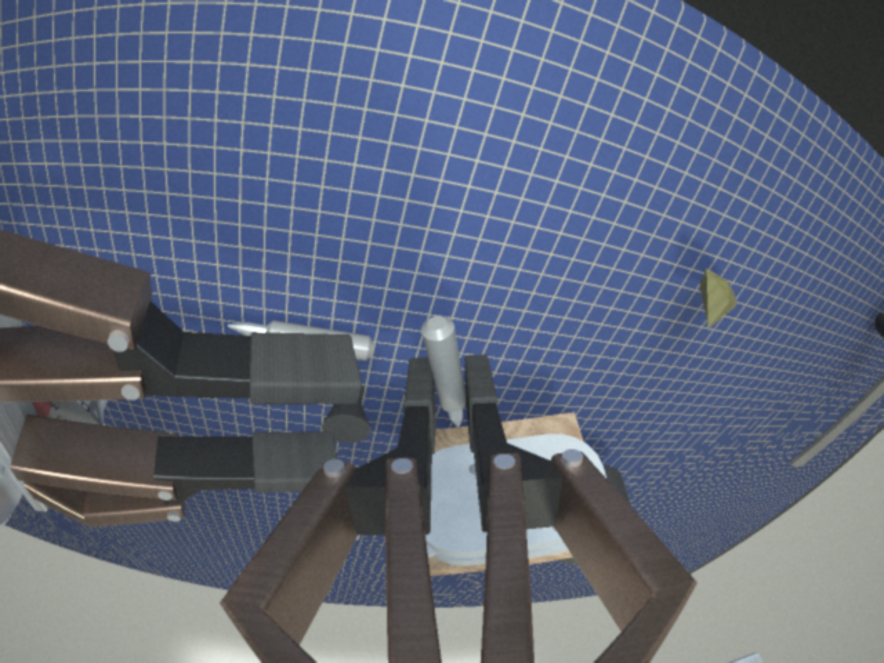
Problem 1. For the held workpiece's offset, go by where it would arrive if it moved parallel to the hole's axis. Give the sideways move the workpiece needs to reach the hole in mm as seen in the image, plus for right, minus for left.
+5 mm
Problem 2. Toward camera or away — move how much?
6 mm toward the camera.
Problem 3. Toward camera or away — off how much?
6 mm away from the camera.
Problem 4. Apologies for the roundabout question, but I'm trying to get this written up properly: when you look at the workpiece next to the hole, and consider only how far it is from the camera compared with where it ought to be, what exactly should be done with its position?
Move it closer to the camera
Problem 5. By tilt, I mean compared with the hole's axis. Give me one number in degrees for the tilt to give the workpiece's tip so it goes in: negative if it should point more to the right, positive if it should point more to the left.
+2.9°
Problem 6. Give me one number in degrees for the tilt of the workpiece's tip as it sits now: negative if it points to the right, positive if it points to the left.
-2.9°
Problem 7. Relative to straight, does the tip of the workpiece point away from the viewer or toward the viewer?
away
